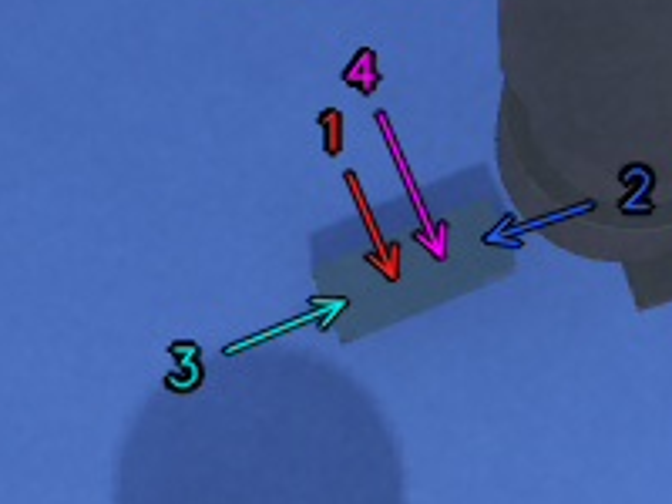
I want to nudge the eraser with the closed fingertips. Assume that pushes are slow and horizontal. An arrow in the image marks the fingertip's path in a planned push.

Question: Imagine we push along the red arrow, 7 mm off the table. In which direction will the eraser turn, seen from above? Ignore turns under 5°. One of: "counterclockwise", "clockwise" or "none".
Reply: counterclockwise
